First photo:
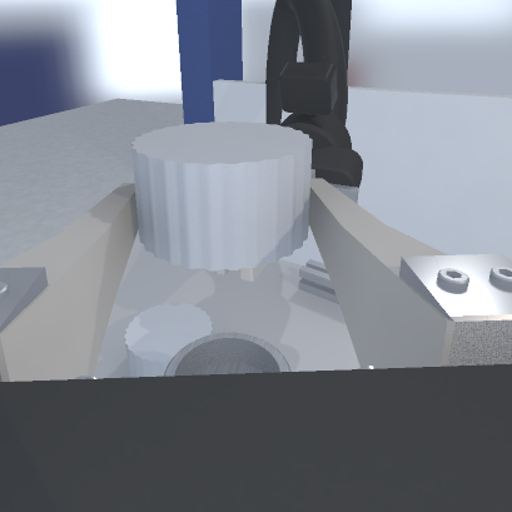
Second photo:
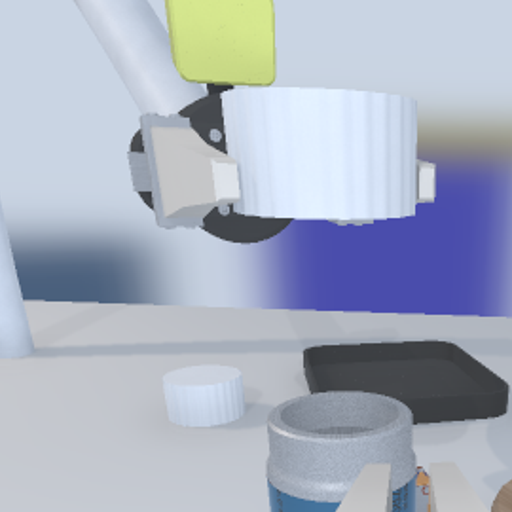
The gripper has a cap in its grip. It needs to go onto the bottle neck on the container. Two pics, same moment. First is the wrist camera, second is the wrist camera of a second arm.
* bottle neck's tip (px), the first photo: (227, 375)
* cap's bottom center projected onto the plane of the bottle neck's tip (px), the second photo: (335, 410)
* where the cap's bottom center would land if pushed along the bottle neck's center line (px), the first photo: (229, 380)
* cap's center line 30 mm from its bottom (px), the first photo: (222, 143)
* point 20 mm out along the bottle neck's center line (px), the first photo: (225, 335)
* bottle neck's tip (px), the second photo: (340, 412)
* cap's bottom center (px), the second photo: (326, 211)
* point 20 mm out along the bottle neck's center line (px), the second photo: (338, 359)
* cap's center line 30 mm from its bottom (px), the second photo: (321, 105)
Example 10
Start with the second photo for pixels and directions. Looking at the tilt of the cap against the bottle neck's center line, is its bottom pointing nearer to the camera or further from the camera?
further
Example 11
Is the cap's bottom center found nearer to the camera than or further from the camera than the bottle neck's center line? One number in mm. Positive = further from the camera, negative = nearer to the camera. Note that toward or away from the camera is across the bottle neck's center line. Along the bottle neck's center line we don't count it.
2
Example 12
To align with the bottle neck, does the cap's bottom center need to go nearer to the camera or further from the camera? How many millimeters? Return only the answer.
nearer, 2 mm
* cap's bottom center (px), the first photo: (224, 227)
